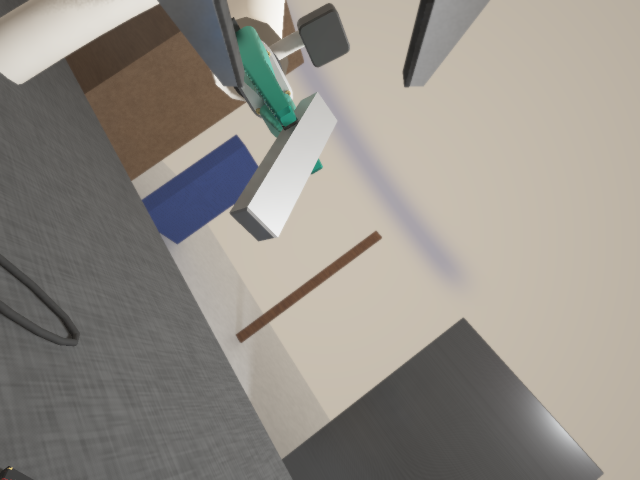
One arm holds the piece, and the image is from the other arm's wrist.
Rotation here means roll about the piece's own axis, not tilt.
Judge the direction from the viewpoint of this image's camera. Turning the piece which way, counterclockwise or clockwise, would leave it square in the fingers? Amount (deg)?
clockwise, 11°
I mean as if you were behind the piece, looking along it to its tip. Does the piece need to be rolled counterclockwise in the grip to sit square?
yes
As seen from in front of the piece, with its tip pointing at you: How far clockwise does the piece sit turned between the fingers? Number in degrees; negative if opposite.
-11
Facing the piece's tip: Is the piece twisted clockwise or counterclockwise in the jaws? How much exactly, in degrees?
counterclockwise, 11°
